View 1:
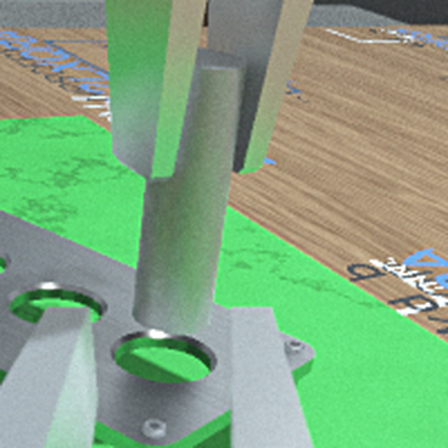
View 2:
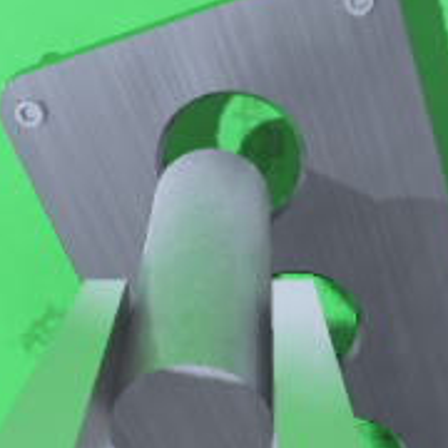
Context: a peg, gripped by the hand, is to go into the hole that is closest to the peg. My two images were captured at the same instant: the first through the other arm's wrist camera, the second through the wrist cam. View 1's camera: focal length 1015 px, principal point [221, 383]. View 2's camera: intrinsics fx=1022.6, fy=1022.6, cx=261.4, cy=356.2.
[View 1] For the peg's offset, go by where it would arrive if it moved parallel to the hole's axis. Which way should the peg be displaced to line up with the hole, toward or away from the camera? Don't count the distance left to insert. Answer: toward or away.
toward
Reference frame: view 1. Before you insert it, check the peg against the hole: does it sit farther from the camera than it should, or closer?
Farther
